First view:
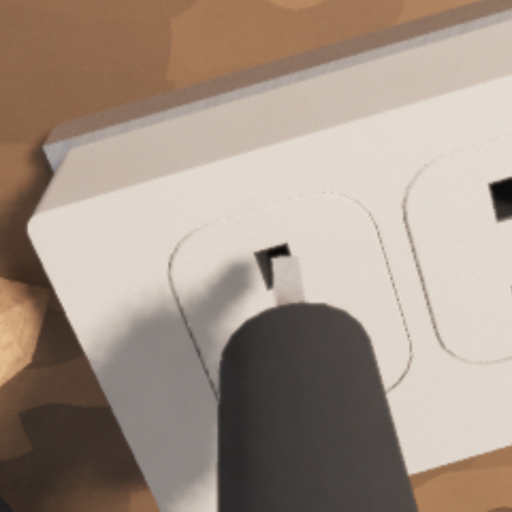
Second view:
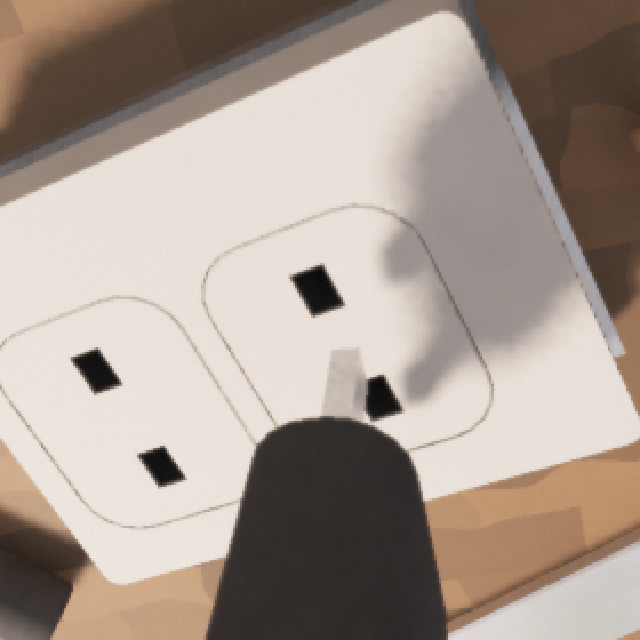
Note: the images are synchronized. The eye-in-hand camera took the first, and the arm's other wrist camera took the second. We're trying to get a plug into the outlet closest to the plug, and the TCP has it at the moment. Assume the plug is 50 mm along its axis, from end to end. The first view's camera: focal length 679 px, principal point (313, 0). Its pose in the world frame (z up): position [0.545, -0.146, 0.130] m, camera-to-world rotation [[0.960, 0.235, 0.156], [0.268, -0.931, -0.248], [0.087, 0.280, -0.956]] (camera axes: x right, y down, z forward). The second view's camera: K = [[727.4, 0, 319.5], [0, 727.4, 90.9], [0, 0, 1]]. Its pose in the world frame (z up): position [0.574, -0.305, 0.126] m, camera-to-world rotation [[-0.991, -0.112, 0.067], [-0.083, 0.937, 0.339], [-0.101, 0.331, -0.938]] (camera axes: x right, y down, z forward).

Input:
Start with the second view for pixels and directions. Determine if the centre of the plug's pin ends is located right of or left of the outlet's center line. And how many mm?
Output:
3 mm right

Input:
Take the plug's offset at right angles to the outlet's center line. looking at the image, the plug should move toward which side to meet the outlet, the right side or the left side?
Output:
the left side

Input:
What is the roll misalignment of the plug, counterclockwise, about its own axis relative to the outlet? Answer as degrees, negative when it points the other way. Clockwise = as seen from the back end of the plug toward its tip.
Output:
-15

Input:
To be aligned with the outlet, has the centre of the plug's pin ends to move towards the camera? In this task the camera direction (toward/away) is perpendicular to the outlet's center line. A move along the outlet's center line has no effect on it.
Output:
Yes

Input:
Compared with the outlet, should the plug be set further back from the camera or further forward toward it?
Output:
Further forward
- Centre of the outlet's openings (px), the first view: (294, 316)
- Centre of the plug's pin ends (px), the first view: (286, 332)
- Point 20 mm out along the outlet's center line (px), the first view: (302, 414)
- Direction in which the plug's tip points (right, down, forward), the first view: [-0.12, -0.25, 0.96]
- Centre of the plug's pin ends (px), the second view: (363, 423)
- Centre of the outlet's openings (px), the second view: (348, 346)
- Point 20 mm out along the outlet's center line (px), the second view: (338, 445)
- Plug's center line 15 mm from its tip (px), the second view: (354, 515)
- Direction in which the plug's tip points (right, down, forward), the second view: [0.13, -0.36, 0.92]
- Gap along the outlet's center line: 10 mm
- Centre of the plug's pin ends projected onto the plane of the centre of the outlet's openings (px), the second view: (366, 375)
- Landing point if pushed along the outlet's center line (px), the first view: (283, 289)

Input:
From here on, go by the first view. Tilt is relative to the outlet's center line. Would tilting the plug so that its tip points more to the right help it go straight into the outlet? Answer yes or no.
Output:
yes

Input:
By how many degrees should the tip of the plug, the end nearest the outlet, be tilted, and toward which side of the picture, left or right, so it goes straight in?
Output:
2° to the right
